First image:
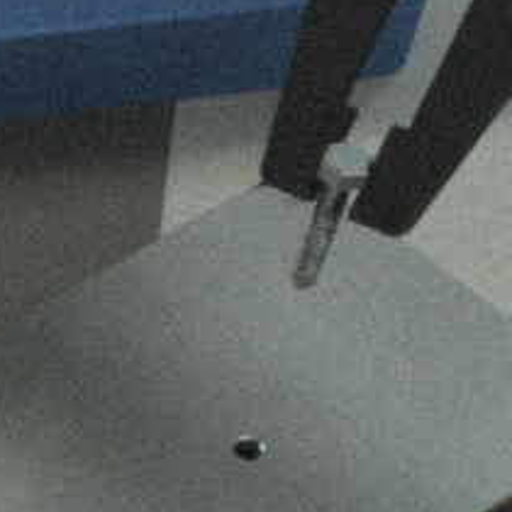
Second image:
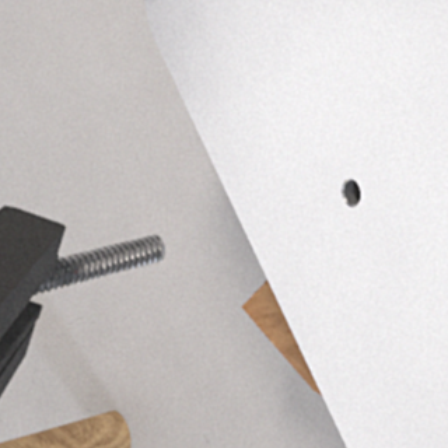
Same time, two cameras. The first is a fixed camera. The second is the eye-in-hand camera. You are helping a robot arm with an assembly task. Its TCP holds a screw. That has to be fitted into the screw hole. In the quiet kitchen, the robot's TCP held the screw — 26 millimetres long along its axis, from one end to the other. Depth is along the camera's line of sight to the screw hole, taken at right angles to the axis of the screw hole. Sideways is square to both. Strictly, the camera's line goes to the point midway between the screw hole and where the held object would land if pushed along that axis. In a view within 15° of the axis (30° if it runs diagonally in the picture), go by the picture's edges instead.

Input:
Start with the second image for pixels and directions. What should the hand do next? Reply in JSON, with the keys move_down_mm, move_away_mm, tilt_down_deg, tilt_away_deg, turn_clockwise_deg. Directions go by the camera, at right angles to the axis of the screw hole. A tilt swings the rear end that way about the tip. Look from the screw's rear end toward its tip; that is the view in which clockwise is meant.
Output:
{"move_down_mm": -1.3, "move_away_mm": 1.0, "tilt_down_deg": 0, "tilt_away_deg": -4, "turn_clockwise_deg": 0}
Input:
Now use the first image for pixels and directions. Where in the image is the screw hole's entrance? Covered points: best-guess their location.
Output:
[247, 448]
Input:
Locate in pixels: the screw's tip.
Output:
[302, 280]
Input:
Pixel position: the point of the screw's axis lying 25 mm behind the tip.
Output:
[346, 164]
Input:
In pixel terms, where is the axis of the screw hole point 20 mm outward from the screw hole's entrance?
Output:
[274, 360]
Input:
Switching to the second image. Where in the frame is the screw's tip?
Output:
[158, 248]
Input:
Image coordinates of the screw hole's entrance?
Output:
[351, 192]
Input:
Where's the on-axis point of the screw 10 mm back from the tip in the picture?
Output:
[84, 266]
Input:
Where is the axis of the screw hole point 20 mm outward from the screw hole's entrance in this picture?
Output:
[250, 216]
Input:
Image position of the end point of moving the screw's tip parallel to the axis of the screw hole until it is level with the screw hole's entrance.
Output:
[356, 199]
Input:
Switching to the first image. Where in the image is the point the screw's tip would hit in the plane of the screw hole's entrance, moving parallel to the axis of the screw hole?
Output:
[253, 442]
